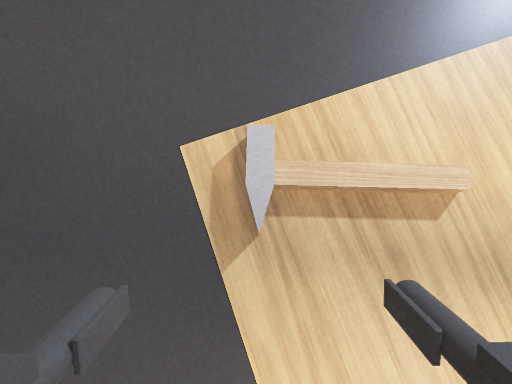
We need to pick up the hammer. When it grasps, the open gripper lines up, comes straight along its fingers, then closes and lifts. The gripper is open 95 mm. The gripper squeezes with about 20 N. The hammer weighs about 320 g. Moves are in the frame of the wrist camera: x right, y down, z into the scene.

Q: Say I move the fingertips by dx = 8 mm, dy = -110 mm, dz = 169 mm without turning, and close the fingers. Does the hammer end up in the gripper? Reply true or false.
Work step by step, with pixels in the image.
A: Open fingertips: [209, 110] and [320, 107]
Their height above the table: 17 mm
Way in: clear.
Between the pads: nothing. They close 8 mm to the side of it.
Answer: false
